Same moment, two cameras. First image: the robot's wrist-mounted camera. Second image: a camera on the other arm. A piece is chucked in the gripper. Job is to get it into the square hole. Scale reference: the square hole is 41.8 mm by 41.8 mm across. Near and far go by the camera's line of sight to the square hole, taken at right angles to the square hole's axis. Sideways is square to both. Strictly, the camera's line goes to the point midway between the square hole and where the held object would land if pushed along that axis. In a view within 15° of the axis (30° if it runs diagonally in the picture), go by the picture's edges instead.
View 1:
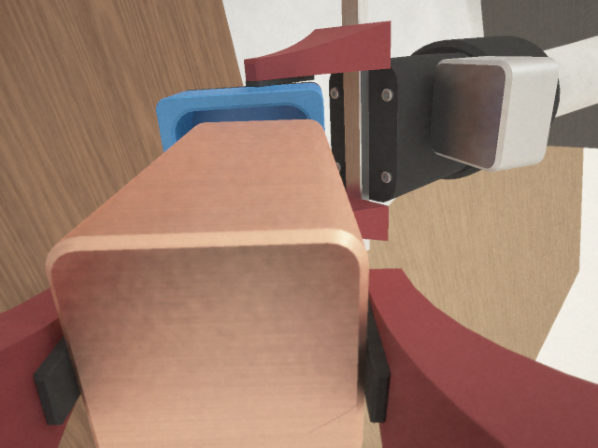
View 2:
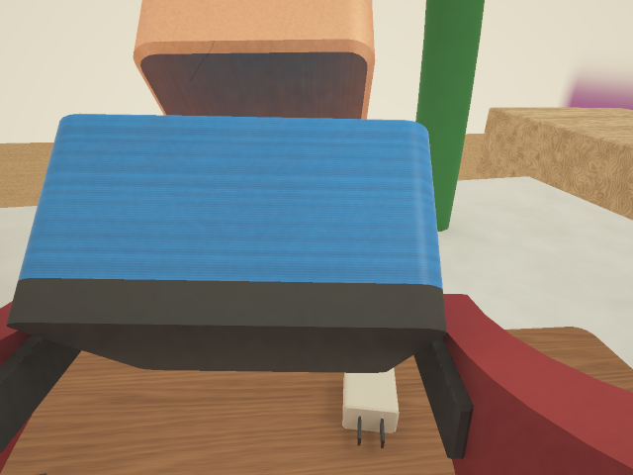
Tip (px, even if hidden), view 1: [261, 185]
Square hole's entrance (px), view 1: [246, 176]
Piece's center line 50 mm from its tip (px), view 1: [242, 267]
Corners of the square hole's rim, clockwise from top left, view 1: [170, 113], [308, 104], [315, 233], [192, 239]
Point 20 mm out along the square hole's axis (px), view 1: [236, 196]
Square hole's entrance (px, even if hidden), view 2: [260, 200]
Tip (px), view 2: [265, 120]
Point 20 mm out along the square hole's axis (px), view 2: [266, 110]
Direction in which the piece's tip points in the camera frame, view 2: [0.00, 0.94, -0.33]
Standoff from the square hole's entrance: 13.1 mm
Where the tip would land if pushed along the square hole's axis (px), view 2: [261, 184]
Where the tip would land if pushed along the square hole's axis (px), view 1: [265, 173]
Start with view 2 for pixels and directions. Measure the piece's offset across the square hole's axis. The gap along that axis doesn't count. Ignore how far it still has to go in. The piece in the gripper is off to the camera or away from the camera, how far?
To the camera, 6.1 mm.
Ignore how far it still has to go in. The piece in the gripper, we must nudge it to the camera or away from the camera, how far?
Away from the camera, 6.1 mm.
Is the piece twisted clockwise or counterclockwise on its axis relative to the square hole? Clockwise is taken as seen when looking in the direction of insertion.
Clockwise
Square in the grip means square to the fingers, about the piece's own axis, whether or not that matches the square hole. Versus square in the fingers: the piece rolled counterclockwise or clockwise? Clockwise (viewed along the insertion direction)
Counterclockwise
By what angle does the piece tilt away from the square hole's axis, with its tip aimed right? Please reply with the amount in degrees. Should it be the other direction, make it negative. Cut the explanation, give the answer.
1
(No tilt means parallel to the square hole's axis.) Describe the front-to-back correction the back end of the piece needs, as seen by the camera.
Leaning away from the camera
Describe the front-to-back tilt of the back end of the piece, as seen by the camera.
Leaning toward the camera
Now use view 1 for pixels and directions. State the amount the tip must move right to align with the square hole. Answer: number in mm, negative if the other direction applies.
-5.0
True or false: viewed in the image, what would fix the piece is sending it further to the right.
False
